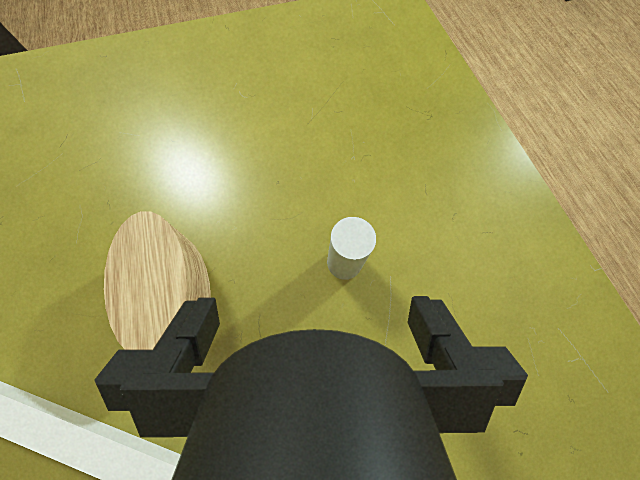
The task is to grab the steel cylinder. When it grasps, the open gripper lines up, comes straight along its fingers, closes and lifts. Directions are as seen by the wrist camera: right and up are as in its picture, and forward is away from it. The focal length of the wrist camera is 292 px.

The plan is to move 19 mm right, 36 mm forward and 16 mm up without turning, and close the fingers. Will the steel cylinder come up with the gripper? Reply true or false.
false

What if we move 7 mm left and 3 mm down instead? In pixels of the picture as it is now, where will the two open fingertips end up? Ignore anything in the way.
(202, 317) and (393, 316)

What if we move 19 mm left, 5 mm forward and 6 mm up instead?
(183, 296) and (368, 295)

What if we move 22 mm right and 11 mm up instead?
(263, 286) and (454, 286)

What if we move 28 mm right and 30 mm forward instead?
(285, 298) and (441, 297)
